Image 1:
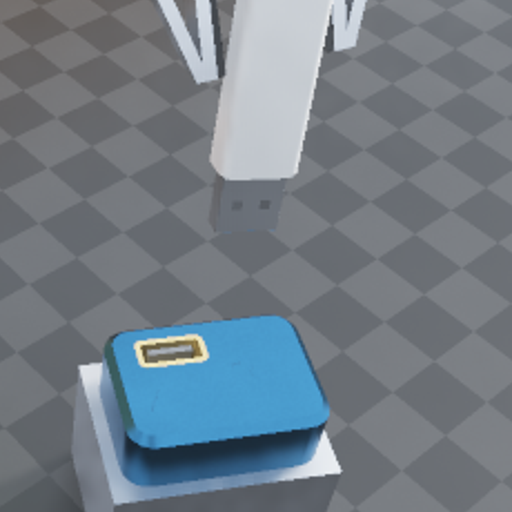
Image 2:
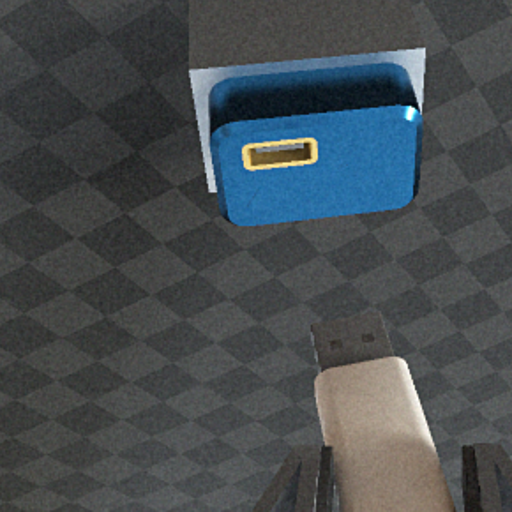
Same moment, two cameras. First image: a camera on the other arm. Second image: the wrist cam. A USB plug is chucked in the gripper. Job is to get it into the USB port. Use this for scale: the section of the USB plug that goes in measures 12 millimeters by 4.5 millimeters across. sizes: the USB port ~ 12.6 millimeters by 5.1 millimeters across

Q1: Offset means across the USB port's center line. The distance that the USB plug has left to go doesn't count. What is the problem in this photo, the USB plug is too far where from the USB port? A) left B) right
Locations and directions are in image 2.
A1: B

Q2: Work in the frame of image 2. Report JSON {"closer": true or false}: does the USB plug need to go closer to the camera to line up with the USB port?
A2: {"closer": true}

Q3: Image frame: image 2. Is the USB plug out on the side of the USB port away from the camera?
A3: Yes

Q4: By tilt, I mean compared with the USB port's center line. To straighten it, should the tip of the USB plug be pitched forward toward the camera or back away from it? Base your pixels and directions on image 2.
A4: The tip should be pitched forward toward the camera.

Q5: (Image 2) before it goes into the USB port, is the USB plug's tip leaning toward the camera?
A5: no

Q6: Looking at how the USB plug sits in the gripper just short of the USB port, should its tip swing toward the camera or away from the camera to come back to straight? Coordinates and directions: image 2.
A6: Its tip should swing 11° toward the camera.

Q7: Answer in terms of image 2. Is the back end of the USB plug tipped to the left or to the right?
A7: right

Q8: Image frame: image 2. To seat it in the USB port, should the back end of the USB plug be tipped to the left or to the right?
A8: left
